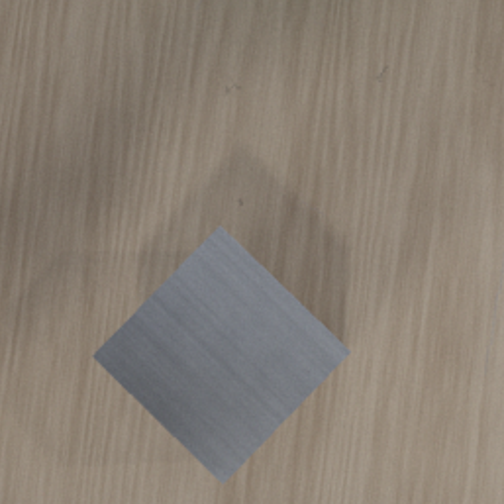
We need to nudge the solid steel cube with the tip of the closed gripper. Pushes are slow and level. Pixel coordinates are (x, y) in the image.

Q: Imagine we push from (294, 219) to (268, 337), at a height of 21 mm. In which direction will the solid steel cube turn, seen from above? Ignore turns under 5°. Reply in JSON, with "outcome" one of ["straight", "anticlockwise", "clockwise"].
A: {"outcome": "clockwise"}
